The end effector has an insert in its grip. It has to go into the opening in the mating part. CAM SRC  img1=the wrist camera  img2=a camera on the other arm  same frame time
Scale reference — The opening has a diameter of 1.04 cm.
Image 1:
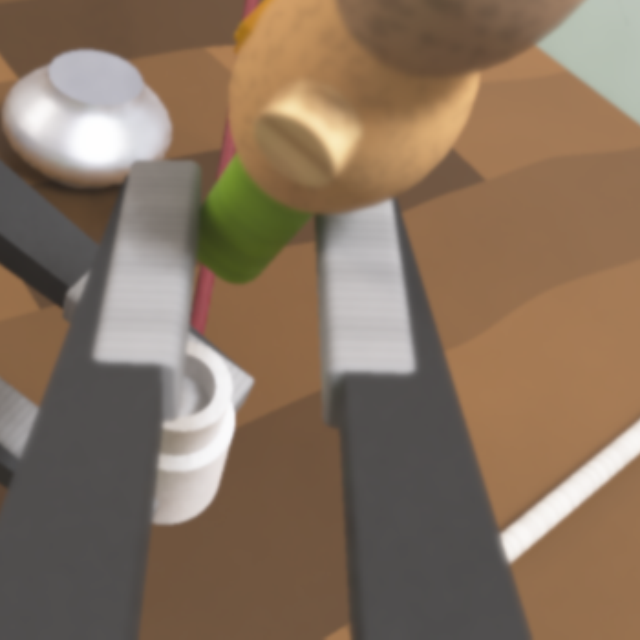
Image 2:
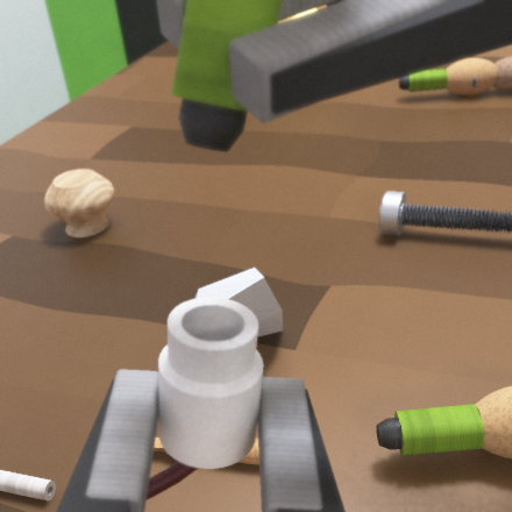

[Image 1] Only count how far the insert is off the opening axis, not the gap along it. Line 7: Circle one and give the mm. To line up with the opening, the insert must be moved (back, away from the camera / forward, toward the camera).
Forward, toward the camera, 1.4 mm
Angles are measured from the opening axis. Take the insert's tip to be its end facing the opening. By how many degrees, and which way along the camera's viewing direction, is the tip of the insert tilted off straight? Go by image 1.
15° away from the camera
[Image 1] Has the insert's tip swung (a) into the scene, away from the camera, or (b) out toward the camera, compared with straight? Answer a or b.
a
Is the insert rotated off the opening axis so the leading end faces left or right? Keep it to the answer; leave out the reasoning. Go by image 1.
Left
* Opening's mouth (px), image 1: (180, 384)
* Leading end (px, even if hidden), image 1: (223, 251)
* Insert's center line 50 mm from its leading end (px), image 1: (383, 43)
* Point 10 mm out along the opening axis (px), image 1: (188, 344)
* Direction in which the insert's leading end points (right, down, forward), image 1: [-0.28, 0.47, 0.84]
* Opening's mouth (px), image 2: (213, 322)
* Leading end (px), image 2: (206, 146)
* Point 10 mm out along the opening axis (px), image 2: (215, 269)
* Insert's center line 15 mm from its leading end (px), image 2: (228, 32)
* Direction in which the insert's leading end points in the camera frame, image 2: [-0.19, 0.92, 0.34]
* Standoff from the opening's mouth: 29.2 mm
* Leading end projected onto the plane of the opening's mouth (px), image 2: (200, 317)
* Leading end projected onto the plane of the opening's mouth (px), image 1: (196, 379)
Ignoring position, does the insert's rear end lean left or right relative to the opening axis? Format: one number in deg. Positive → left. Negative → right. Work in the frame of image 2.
-9
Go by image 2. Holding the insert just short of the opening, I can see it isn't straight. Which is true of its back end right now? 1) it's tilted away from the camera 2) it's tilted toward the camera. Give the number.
1
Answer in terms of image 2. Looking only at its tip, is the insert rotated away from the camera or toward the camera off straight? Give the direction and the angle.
Toward the camera, 16°
